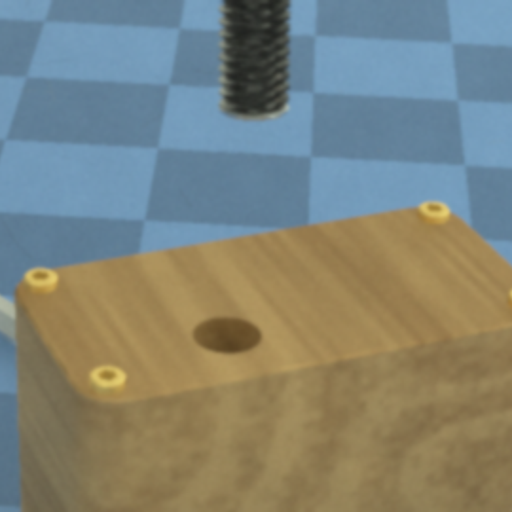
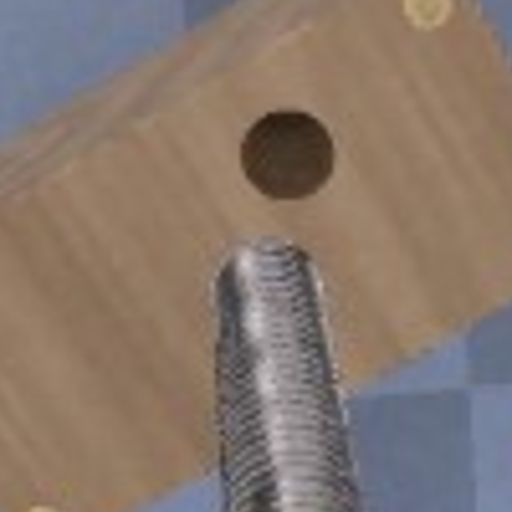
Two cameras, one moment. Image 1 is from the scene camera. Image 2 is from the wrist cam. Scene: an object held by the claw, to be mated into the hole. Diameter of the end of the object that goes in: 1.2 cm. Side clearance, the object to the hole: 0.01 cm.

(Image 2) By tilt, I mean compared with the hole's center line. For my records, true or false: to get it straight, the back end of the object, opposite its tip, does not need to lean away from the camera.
True
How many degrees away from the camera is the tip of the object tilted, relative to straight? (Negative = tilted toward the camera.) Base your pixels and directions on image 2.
-8°
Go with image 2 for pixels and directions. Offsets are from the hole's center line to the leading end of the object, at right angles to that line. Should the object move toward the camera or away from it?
toward
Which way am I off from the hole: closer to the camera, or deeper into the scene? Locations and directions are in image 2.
Deeper into the scene.
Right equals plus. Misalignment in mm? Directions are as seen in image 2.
-2.3 mm
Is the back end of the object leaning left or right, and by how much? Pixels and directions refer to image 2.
Right, 3°
